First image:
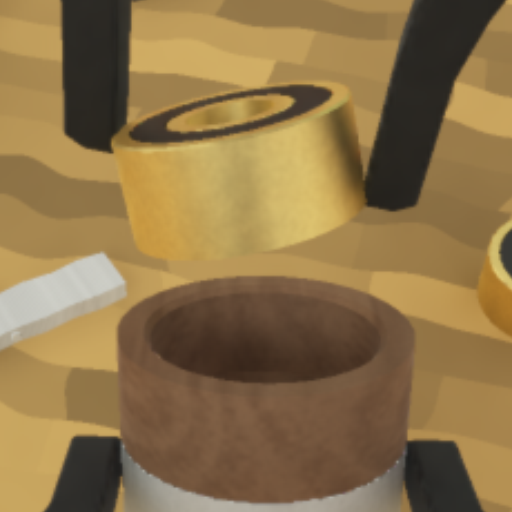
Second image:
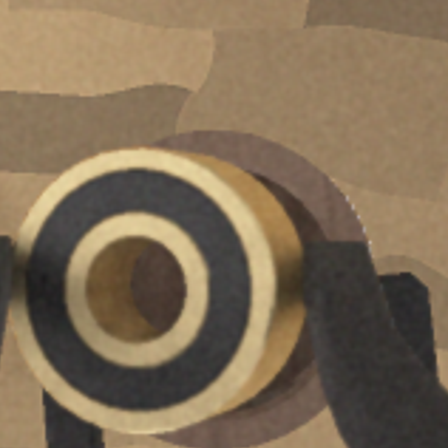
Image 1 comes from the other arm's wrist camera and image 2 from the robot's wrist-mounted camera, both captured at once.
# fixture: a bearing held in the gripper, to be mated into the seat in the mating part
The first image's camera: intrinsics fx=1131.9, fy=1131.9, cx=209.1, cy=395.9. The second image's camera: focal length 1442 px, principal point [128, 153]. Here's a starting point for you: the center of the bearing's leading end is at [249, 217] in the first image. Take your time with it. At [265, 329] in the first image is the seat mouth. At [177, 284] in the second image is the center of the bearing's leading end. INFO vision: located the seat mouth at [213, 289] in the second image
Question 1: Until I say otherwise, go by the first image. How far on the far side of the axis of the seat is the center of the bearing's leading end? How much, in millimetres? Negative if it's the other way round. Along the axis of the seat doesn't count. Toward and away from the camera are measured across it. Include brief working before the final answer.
Leading end at [249, 217], seat at [265, 329]
Gap along the axis ≈ 12.9 mm
Pushed straight in, it lands at [248, 324]
Its miss has a component of 4.3 px away from the camera
Scale that way ≈ 3.47 px/mm
Offset = 4.3 / 3.47 = 1.2 mm
Final answer: 1.2

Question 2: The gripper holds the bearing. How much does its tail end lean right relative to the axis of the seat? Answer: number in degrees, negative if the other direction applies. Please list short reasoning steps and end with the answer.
Leading end at [249, 217]
10 mm back along its center line: [232, 128]
If it were straight, that would be at [251, 127]
The difference has a component of 18.4 px left
At about 9.35 px/mm, that's 18.4 / 9.35 = 2.0 mm
Its tail end leans asin(2.0 / 10) = 12° that way, so its leading end points right
Final answer: -12
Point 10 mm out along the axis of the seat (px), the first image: [266, 246]
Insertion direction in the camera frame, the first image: [0.00, 0.89, 0.46]
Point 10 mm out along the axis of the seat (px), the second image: [202, 294]
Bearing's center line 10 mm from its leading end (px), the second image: [142, 288]
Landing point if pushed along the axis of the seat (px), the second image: [193, 279]

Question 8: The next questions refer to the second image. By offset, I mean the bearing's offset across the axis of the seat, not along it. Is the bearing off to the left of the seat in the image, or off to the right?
It's off to the left.

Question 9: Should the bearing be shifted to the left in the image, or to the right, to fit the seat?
It should be shifted to the right.
